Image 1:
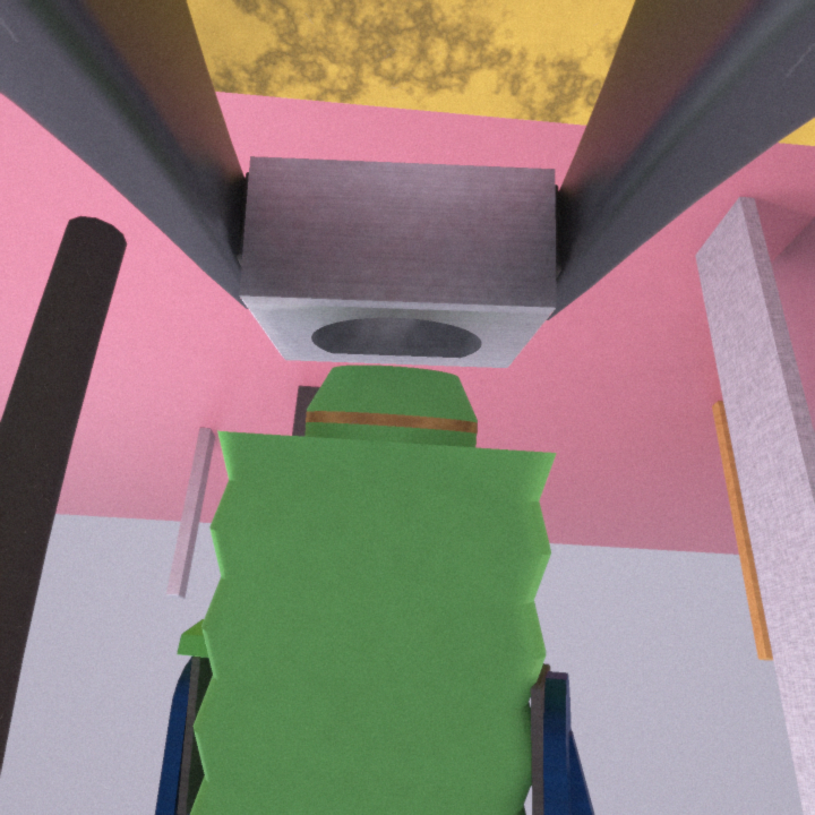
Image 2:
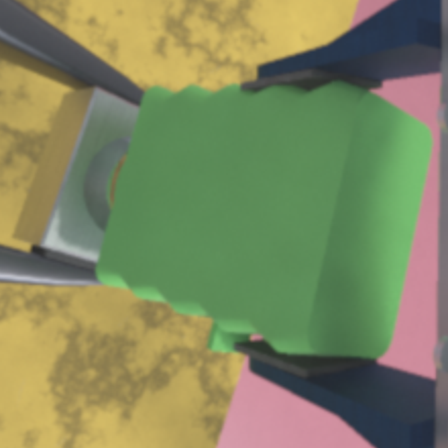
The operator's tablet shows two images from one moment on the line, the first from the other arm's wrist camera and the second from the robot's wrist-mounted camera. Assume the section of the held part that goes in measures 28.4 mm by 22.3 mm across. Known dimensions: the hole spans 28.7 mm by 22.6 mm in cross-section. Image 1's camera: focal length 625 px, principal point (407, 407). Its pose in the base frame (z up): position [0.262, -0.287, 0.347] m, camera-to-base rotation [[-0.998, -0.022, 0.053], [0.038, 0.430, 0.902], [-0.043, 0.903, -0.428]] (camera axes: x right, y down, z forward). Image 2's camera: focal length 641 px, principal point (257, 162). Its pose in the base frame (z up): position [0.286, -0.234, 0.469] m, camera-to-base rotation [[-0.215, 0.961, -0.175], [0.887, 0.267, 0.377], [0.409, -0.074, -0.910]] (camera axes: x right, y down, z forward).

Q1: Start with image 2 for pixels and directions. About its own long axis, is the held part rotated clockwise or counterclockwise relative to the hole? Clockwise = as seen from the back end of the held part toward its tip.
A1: counterclockwise
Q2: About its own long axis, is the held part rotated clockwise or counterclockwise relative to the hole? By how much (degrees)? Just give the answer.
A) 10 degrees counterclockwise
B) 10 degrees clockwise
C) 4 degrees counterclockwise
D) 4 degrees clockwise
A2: C
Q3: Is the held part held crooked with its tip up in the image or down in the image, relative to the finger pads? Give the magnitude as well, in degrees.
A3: up, 4 degrees
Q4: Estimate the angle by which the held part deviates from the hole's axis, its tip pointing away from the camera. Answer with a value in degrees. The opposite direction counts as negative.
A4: -6
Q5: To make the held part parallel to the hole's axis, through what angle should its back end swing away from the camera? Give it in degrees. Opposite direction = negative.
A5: -6
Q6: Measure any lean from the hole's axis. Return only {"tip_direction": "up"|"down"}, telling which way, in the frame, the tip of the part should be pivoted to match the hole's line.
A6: {"tip_direction": "down"}
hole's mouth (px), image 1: (396, 343)
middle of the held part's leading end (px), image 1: (395, 373)
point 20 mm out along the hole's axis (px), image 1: (392, 461)
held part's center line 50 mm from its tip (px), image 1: (375, 678)
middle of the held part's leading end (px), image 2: (141, 188)
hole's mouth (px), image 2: (132, 188)
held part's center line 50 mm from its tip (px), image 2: (273, 211)
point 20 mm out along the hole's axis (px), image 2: (170, 190)
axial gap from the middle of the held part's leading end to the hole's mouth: 5.2 mm
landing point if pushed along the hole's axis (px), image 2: (131, 188)
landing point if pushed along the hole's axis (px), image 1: (396, 343)
